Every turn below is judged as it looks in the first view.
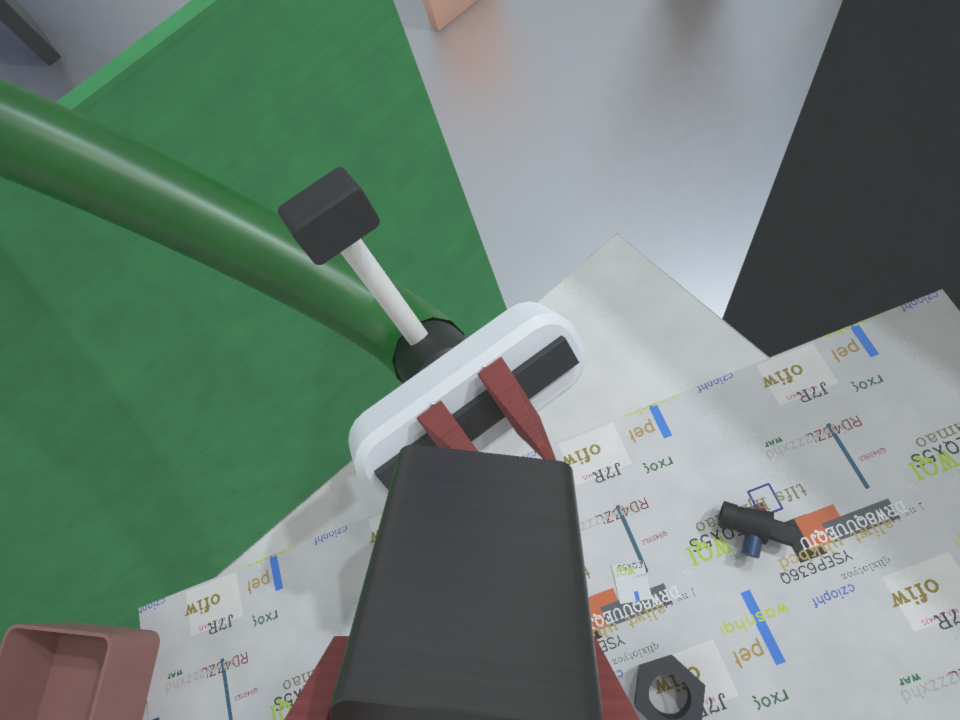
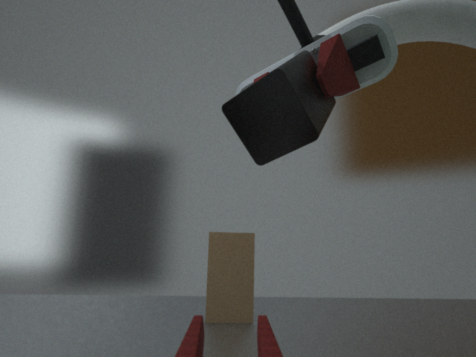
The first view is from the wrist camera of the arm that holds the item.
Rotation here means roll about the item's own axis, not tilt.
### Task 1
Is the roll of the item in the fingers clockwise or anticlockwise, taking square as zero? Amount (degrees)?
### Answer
Clockwise, 6 degrees
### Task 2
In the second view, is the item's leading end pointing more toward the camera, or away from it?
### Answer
Toward
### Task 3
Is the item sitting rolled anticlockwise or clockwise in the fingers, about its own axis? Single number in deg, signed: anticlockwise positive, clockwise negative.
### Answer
-6
